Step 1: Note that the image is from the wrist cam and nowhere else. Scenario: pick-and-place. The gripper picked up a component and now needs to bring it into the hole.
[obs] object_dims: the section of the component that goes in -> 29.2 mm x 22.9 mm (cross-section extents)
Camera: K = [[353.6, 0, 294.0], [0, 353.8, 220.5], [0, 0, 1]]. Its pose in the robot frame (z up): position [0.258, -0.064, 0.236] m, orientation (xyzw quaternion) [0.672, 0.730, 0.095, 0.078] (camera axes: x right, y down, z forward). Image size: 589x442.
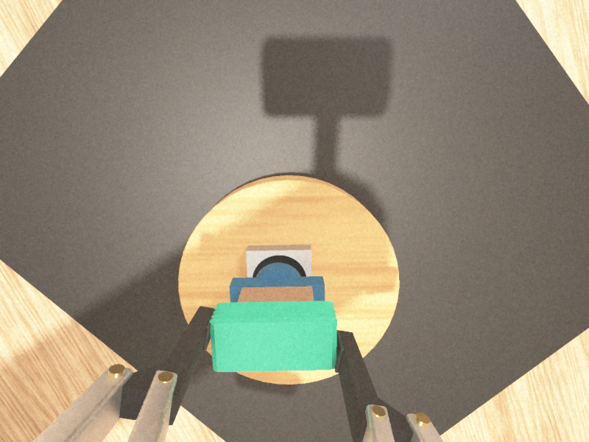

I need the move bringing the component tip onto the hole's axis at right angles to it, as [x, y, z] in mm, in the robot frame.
[-1.1, 0.3, 0.0]
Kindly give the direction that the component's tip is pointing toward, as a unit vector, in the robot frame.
[0.00, 0.00, -1.00]
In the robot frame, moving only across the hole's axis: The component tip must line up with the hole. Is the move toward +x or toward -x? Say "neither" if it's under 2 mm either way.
neither
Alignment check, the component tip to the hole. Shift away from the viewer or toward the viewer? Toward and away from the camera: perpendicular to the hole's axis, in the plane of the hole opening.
toward
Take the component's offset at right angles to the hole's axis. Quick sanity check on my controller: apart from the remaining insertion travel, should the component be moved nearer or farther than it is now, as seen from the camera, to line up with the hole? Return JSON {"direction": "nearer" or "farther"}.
{"direction": "nearer"}
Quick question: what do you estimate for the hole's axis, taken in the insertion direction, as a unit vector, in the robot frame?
[0.00, 0.00, -1.00]
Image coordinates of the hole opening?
[279, 280]
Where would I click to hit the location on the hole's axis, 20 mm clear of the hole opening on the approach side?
[278, 295]
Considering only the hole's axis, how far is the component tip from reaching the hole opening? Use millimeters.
2.7 mm
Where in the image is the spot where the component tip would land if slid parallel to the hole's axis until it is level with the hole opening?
[278, 282]
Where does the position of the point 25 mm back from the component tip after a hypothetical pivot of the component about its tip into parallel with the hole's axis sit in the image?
[277, 303]
